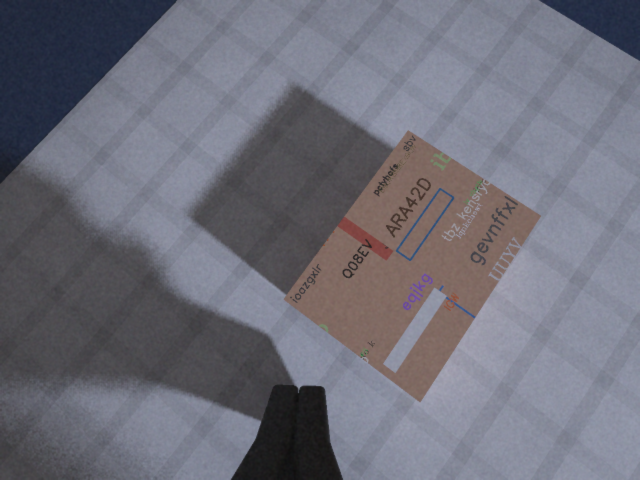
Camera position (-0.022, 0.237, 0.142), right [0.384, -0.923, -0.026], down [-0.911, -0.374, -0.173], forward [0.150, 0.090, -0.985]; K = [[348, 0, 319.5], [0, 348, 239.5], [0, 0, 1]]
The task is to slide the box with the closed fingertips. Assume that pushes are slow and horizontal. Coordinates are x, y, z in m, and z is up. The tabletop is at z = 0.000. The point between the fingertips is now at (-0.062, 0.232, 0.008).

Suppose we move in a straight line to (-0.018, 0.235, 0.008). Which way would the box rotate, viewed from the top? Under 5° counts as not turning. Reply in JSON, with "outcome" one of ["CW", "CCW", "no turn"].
{"outcome": "CW"}
